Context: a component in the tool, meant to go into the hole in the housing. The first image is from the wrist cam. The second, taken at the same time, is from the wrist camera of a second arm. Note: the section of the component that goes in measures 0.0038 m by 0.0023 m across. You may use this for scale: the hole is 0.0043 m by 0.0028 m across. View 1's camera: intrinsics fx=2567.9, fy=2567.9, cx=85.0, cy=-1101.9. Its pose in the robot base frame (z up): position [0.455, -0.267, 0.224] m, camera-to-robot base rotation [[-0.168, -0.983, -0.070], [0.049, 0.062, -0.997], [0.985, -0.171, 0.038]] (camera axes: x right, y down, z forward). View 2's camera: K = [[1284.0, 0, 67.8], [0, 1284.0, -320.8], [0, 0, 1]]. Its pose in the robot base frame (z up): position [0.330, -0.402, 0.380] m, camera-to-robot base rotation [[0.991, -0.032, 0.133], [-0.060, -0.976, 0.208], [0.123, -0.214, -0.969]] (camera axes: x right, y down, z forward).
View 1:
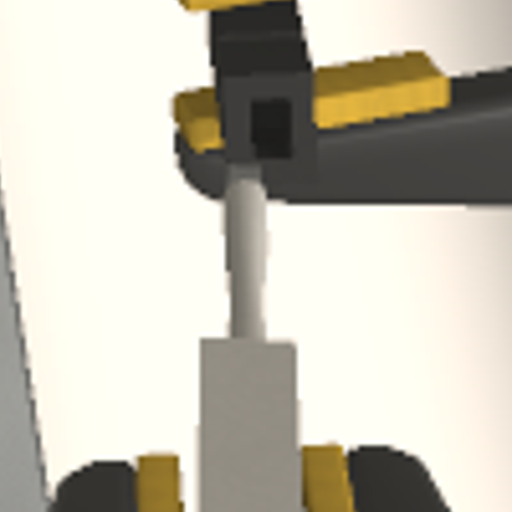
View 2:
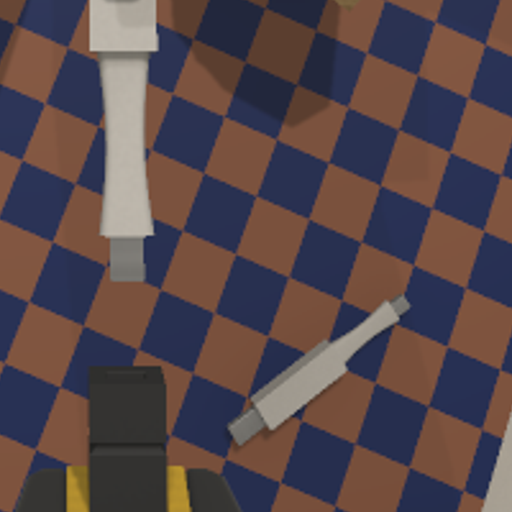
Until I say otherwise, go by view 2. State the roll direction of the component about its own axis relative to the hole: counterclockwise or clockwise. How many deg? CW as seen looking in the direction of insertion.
2° clockwise
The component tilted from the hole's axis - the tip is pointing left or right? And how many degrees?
0°
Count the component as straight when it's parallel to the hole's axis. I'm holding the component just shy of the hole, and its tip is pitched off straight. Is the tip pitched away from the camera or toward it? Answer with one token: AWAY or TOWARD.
TOWARD
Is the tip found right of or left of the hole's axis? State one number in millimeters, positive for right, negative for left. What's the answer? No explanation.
0.2
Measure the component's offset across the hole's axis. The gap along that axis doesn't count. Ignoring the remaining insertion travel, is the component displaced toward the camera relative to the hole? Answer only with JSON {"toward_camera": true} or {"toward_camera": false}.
{"toward_camera": false}
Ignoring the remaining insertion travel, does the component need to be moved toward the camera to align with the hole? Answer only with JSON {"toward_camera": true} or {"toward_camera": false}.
{"toward_camera": true}
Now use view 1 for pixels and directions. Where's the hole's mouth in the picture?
(270, 130)
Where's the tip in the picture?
(245, 191)
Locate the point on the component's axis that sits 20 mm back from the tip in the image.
(247, 358)
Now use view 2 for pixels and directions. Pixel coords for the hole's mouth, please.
(126, 375)
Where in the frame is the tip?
(127, 279)
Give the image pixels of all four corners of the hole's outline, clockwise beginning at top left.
(106, 371), (145, 371), (146, 378), (106, 378)
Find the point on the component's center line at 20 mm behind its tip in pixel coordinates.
(124, 92)
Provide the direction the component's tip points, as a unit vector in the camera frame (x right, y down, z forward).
[0.01, 0.95, -0.31]
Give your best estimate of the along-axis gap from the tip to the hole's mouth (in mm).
9.1
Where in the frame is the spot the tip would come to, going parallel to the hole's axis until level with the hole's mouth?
(128, 368)
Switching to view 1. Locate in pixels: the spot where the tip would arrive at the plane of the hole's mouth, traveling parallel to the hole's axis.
(235, 127)
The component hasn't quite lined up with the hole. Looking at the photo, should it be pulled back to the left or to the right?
It should be pulled back to the right.
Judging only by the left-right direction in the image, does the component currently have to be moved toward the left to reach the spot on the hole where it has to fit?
No
